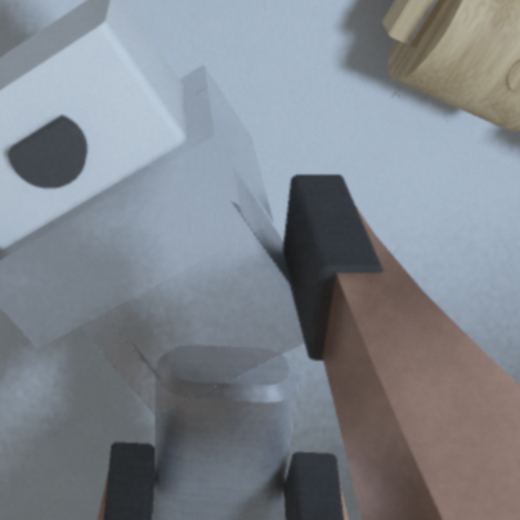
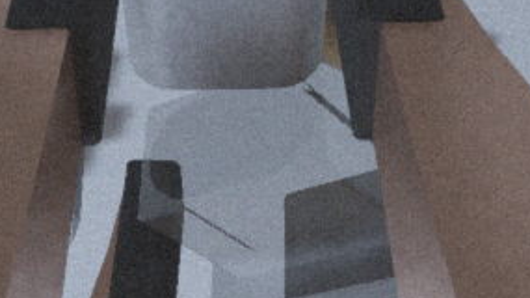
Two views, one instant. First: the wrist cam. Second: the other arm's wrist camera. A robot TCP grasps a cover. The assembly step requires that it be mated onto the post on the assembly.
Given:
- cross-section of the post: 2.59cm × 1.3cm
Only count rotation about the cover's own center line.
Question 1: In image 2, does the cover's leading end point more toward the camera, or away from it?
Toward
